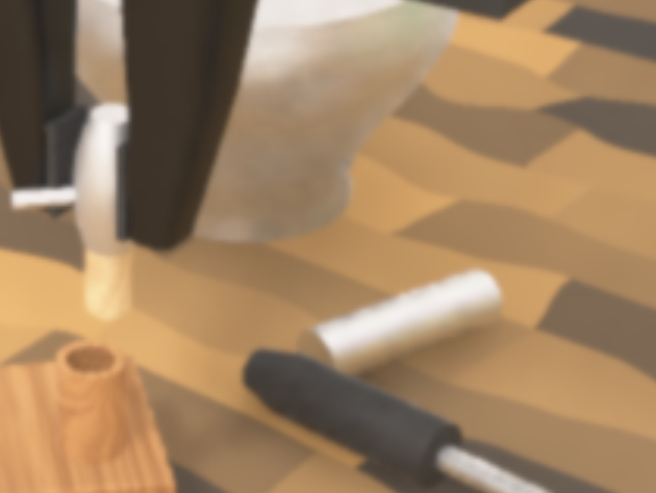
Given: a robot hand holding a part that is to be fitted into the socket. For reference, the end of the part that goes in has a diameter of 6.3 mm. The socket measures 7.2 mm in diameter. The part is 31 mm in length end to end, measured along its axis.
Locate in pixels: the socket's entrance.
x=90, y=359

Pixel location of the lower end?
x=107, y=309

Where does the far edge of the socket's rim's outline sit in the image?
x=90, y=345

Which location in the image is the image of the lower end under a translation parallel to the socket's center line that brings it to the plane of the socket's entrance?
x=107, y=379

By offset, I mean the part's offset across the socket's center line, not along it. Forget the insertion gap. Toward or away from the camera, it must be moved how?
Away from the camera

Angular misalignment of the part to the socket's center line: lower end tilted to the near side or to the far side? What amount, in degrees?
0.8 degrees to the far side

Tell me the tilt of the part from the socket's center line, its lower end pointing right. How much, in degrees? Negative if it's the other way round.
-1.1
